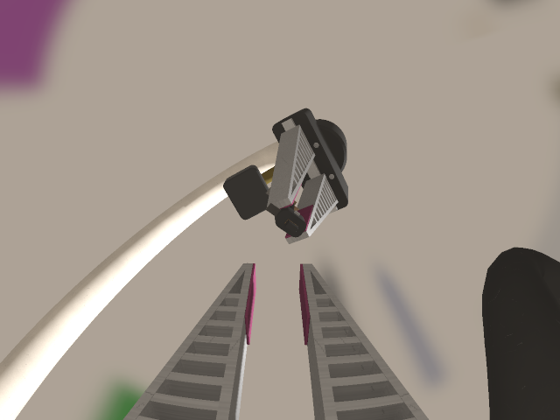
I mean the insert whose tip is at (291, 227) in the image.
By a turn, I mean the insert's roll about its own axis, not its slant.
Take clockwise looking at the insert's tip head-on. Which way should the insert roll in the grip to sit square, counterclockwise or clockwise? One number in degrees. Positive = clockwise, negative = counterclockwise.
25

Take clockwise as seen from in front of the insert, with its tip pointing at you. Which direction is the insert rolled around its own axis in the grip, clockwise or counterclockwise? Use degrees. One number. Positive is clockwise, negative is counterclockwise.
-25

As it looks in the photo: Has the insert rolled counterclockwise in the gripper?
Yes
